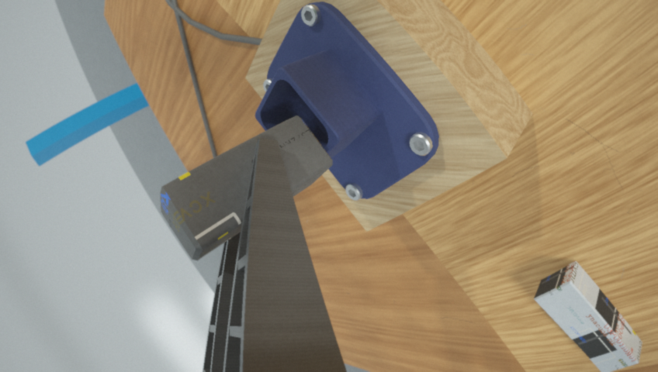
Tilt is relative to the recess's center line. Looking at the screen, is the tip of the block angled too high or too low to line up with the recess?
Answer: Too low
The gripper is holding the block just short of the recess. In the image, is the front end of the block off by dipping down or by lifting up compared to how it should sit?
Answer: down
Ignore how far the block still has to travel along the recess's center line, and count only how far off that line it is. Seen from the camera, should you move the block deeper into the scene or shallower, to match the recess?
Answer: Deeper
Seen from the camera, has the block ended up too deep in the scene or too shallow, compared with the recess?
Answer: Too shallow
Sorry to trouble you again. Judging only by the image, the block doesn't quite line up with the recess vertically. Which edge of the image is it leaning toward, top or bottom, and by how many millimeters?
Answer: Bottom, 7.8 mm
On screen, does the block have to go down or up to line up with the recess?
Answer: Up
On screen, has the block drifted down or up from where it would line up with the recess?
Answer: Down
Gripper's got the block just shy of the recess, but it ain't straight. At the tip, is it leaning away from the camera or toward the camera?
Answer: Toward
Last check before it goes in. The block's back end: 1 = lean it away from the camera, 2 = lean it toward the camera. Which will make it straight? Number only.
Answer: 2
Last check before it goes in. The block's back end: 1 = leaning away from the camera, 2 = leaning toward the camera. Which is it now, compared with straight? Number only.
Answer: 1
